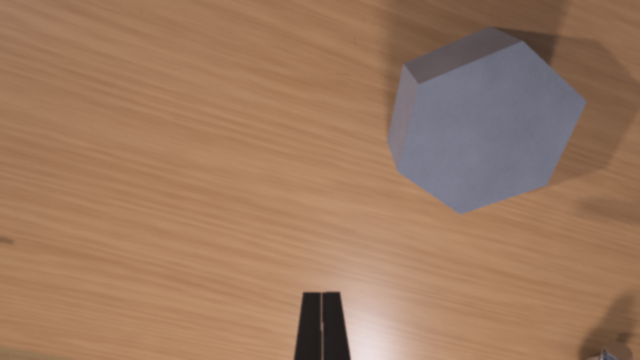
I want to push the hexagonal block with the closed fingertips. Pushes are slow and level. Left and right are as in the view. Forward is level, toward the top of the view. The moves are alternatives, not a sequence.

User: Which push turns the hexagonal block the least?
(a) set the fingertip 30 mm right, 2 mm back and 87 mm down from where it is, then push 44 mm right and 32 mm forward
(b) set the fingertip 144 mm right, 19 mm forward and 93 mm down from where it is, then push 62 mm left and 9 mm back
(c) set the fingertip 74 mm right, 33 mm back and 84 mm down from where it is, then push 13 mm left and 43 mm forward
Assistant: (a)

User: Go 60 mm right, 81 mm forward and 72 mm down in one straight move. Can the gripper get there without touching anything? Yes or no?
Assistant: Yes

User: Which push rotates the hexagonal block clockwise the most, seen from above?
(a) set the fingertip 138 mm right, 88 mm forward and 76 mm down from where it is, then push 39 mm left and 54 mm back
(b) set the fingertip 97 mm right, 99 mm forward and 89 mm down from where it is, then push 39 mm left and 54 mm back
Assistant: (a)
